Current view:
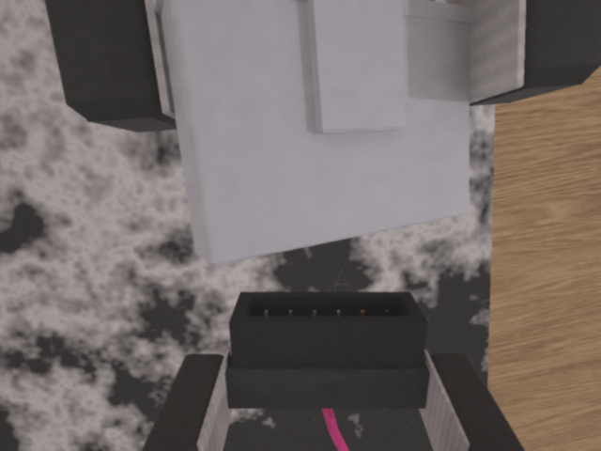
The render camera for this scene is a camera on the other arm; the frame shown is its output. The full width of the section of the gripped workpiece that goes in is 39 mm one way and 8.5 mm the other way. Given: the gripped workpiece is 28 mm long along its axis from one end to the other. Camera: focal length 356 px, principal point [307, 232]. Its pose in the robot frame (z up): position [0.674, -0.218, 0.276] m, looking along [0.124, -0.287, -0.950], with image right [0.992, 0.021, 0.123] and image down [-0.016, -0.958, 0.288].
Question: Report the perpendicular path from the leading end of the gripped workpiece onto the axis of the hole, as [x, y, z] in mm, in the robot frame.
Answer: [3.3, 1.1, -31.6]
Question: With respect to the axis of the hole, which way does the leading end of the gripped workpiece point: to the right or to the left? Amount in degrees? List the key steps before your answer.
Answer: Leading end at [346, 230]
20 mm back along its center line: [336, 74]
If it were straight, that would be at [352, 70]
The difference has a component of 15.6 px to the left
At about 8.25 px/mm, that's 15.6 / 8.25 = 1.9 mm
Its tail end leans asin(1.9 / 20) = 5° that way, so its leading end points to the right
=> Right, 5 degrees
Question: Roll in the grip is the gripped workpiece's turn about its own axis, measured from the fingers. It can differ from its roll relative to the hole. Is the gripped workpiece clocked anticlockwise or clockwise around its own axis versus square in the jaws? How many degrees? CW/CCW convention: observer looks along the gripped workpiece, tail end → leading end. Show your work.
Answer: Across its leading end, its midline runs from [201, 259] to [448, 211]
Square in the fingers, that would run from [201, 245] to [484, 217]
So it's rolled about 23° anticlockwise
=> Anticlockwise, 23 degrees
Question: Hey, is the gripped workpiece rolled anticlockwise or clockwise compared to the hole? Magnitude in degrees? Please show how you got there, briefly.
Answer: Across its leading end, its midline runs from [201, 259] to [448, 211]
Matched to the hole, that would run from [204, 242] to [490, 219]
So it's rolled about 28° anticlockwise
=> Anticlockwise, 28 degrees
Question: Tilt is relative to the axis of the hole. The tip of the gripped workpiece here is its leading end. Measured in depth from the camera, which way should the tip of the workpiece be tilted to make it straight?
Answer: Away from the camera
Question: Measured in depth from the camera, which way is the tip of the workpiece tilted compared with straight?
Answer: Toward the camera
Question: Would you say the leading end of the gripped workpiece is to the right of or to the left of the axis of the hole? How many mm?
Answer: Right, 3.2 mm
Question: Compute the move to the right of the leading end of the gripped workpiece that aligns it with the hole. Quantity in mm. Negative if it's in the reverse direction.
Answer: -3.2
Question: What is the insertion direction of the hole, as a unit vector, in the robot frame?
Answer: [0.02, -1.00, -0.03]
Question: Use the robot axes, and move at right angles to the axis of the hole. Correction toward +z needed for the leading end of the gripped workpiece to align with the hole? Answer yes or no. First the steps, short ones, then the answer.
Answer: Move to the right ≈ -3.2 mm, along [0.98, 0.02, 0.20]
Move further from the camera ≈ 31.6 mm, along [0.20, 0.04, -0.98]
z: -3.2 × 0.2 + 31.6 × -0.98 = -31.6 mm
=> No
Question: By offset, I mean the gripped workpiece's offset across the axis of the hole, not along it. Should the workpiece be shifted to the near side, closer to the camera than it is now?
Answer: No
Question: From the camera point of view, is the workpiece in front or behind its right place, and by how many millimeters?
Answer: In front, 31.6 mm
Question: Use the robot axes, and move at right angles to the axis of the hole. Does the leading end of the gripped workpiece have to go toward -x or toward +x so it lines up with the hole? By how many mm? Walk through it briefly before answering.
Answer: Move to the right ≈ -3.2 mm, along [0.98, 0.02, 0.20]
Move further from the camera ≈ 31.6 mm, along [0.20, 0.04, -0.98]
x: -3.2 × 0.98 + 31.6 × 0.2 = 3.2 mm
=> +x, 3.2 mm
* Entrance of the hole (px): [326, 305]
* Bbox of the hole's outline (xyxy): [243, 296, 411, 315]
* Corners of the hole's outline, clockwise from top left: [249, 296], [402, 296], [411, 315], [243, 315]
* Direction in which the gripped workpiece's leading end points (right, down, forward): [0.08, 0.98, 0.19]
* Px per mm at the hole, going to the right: 4.0
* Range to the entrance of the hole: 9.0 cm
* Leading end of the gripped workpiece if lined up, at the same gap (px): [328, 185]
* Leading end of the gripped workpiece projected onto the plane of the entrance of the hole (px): [340, 406]
